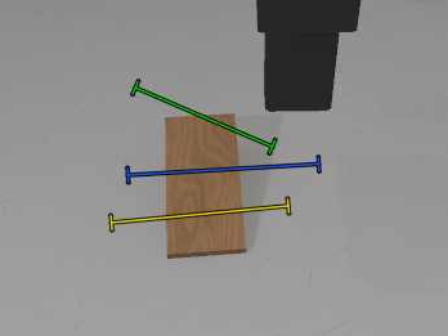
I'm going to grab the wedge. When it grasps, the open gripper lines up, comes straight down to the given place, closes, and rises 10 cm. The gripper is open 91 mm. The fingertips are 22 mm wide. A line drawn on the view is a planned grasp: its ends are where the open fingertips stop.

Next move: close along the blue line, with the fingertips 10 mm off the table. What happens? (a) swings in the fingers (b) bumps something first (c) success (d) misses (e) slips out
c
